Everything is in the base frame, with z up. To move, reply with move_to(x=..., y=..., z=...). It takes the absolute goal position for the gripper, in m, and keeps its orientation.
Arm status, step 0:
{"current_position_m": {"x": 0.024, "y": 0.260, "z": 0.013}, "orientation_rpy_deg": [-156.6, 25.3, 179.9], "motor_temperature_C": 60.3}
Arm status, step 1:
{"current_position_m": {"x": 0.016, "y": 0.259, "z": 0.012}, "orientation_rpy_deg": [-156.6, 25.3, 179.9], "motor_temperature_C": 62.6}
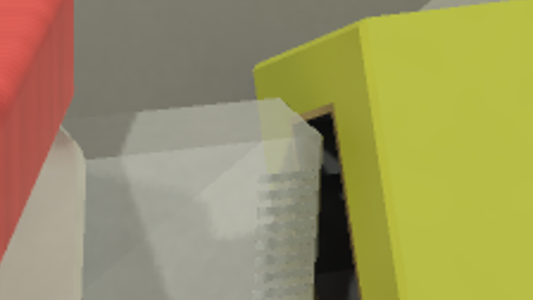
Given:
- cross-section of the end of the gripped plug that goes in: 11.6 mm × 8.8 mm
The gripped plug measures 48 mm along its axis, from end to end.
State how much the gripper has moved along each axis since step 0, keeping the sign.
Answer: {"x": -0.008, "y": -0.001, "z": -0.001}

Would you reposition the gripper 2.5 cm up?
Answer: move_to(x=0.016, y=0.259, z=0.037)
